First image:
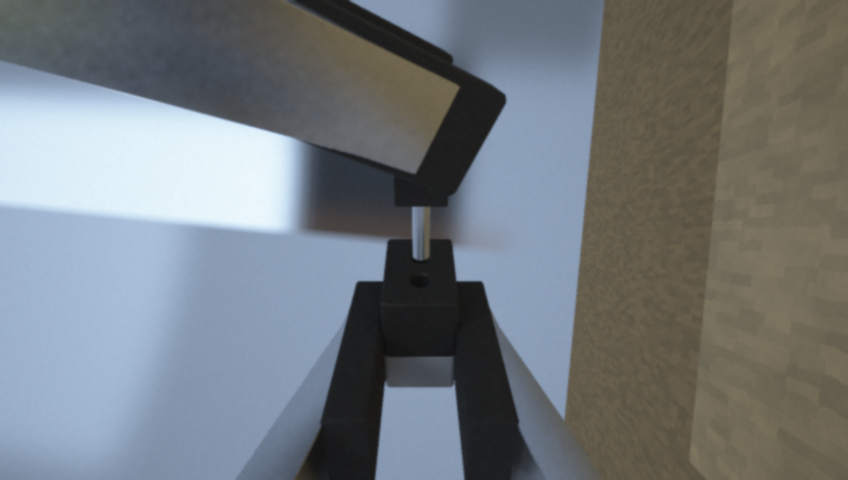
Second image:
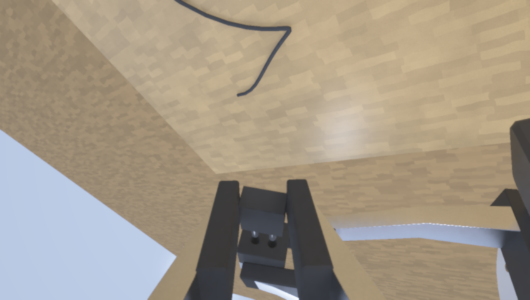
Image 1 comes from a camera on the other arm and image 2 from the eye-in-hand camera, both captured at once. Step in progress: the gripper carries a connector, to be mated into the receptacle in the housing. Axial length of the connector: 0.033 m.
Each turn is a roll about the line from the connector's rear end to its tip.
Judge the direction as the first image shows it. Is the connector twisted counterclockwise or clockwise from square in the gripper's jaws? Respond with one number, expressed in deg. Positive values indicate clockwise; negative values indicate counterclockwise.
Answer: +13

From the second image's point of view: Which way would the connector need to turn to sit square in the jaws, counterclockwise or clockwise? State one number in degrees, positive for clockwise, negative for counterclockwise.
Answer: -13

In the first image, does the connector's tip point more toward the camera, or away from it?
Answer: Away

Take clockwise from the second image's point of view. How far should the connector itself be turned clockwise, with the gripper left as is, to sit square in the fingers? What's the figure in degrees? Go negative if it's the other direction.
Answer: -13

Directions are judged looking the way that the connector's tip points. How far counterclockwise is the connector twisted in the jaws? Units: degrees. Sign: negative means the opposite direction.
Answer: -13
